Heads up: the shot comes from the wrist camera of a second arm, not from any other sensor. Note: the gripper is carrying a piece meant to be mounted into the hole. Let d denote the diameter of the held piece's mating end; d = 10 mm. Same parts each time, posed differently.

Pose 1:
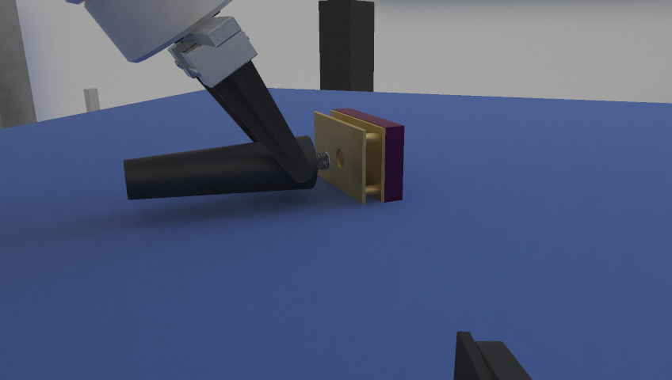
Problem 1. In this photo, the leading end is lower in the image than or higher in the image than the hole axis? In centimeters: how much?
Lower, 0.01 cm
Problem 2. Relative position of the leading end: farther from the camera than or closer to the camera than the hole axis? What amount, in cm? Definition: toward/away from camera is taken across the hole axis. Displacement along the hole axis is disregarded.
Closer, 0.18 cm
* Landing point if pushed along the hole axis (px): (341, 158)
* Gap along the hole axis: 0.84 cm

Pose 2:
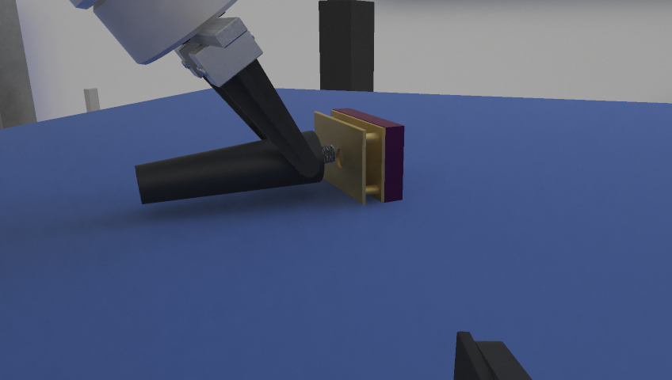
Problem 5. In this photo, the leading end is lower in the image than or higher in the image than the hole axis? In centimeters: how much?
Higher, 0.33 cm
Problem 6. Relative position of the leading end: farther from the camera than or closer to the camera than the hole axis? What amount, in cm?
Farther, 0.21 cm
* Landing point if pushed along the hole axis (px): (337, 152)
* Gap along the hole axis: 0.30 cm

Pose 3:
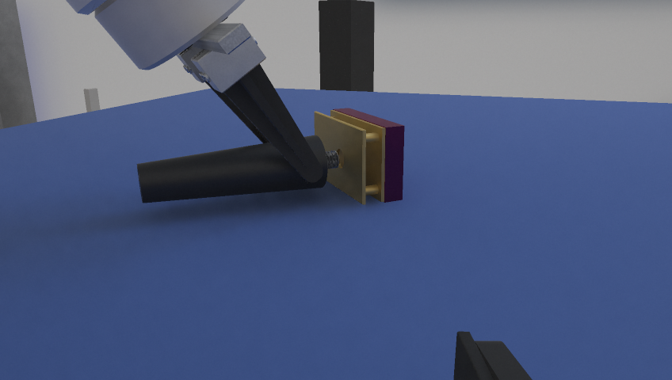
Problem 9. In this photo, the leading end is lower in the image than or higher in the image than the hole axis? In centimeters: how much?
Lower, 0.01 cm
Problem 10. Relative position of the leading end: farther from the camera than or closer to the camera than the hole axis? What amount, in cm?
Closer, 0.01 cm
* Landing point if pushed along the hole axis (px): (340, 158)
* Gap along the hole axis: 0.22 cm

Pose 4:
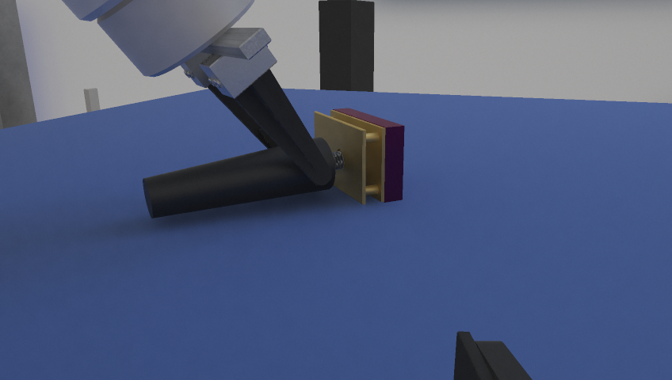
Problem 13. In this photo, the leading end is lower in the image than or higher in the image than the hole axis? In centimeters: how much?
Lower, 0.07 cm
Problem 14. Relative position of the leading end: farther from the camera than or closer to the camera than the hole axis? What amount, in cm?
Closer, 0.21 cm
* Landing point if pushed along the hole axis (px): (341, 159)
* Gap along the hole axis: 0.06 cm

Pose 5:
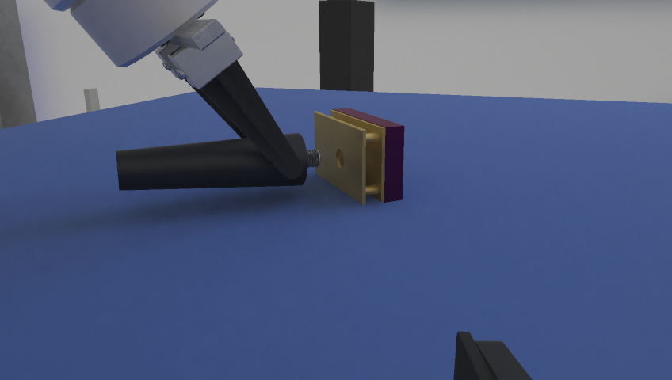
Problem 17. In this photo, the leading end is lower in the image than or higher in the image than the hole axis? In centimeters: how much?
Higher, 0.17 cm
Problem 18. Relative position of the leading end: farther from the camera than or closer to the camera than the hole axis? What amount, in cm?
Farther, 0.44 cm
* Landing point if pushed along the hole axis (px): (336, 156)
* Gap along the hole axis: 1.14 cm

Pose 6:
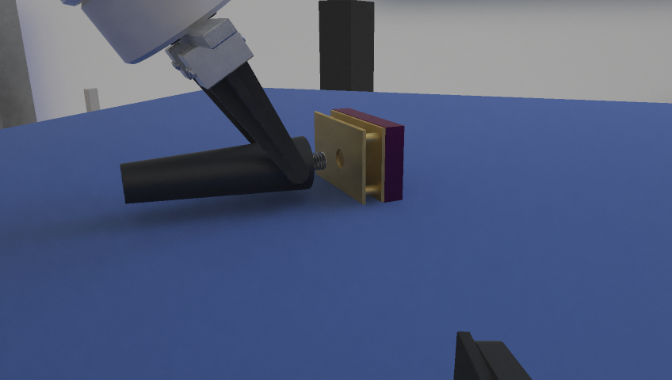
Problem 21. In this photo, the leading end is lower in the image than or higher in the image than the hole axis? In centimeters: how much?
0.00 cm
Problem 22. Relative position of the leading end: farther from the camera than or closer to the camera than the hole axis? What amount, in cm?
0.00 cm
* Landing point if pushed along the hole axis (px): (339, 158)
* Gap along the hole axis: 0.98 cm
